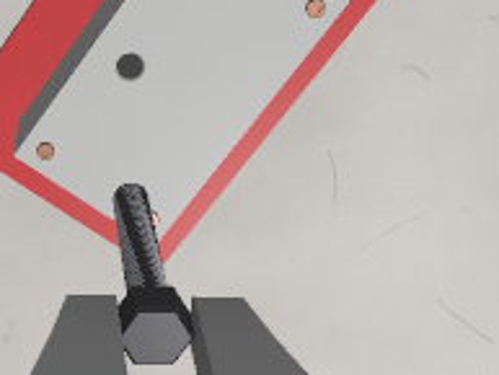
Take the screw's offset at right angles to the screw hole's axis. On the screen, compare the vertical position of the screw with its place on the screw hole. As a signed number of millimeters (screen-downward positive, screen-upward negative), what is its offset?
+1 mm
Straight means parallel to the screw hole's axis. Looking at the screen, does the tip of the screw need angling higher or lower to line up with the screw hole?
Lower
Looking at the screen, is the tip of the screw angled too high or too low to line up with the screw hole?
Too high
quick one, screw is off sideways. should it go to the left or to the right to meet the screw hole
to the right
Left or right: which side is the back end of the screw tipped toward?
Right
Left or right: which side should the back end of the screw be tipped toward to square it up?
Left
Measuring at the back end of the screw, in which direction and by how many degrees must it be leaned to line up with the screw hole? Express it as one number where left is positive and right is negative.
+1.8°
